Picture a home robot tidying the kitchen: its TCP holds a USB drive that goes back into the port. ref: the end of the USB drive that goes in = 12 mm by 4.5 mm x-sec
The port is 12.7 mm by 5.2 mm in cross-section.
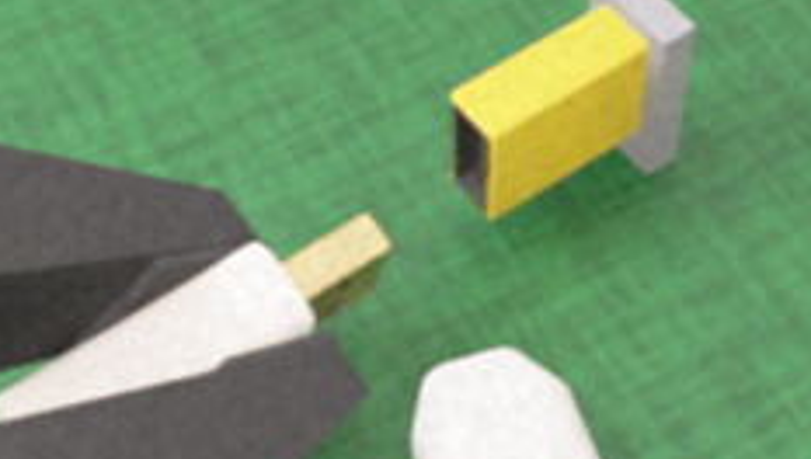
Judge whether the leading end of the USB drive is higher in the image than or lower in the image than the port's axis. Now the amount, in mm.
lower, 3.0 mm

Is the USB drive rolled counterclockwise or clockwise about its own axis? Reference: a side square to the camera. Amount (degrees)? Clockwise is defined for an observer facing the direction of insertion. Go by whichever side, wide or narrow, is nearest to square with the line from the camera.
counterclockwise, 14.9°

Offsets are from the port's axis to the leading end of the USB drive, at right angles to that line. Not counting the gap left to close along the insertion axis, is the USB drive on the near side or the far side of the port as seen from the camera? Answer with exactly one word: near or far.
near

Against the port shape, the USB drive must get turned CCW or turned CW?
CCW

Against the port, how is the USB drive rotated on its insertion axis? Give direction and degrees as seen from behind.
Clockwise 15.4°
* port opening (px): [470, 159]
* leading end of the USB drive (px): [370, 251]
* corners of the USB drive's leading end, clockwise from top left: [367, 211], [393, 245], [373, 290], [349, 258]
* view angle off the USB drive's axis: 68.7°
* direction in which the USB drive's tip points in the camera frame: [0.79, -0.47, 0.39]
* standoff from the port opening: 15.7 mm
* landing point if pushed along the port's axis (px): [489, 180]
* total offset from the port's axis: 3.4 mm
